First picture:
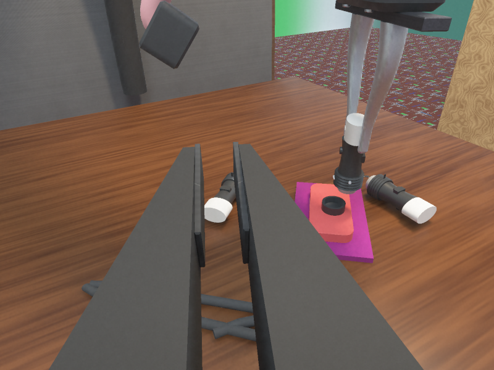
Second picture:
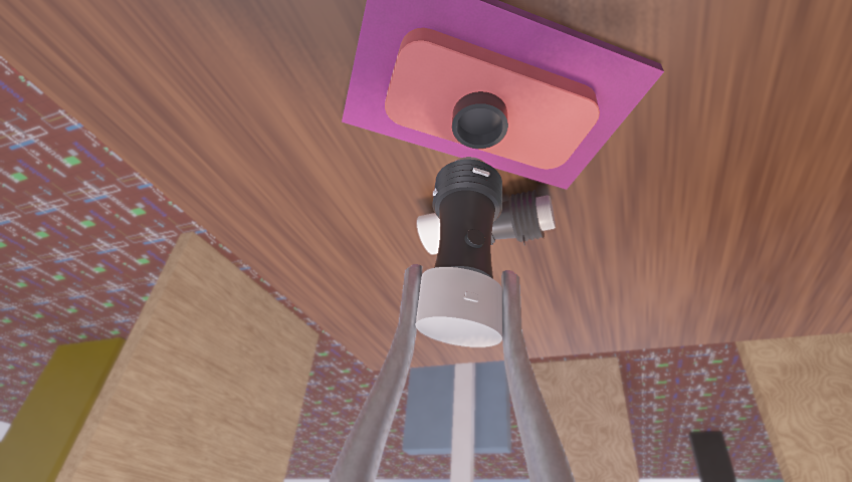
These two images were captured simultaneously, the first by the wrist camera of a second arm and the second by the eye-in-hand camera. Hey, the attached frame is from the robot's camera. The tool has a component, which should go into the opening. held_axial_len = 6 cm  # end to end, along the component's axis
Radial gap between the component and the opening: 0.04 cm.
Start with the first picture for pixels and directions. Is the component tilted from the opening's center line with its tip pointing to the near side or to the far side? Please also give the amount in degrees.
1° to the far side
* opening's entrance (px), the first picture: (333, 202)
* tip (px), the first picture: (346, 189)
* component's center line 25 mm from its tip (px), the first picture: (350, 162)
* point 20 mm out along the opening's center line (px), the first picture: (336, 181)
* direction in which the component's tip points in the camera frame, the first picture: [0.03, 0.83, 0.55]
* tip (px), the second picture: (469, 172)
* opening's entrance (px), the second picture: (479, 127)
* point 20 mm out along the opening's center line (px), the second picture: (479, 168)
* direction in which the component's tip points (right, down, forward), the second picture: [0.08, -0.80, 0.60]
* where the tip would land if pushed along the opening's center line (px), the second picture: (470, 145)
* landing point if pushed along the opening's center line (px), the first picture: (344, 203)
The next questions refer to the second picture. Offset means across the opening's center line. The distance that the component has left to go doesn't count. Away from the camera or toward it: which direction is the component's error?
Away from the camera.
